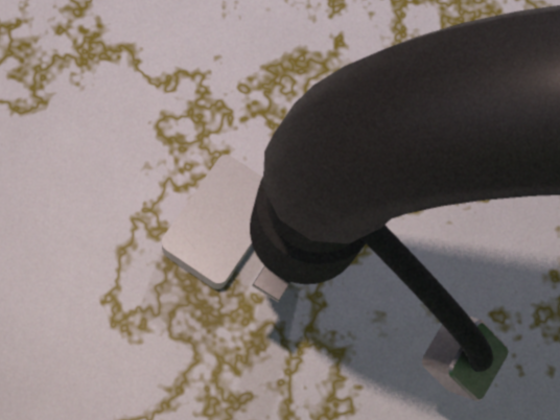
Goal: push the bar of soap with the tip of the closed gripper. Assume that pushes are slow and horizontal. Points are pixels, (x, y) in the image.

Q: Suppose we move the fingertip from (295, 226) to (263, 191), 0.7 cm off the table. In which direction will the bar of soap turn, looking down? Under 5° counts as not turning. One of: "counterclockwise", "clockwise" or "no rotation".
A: counterclockwise
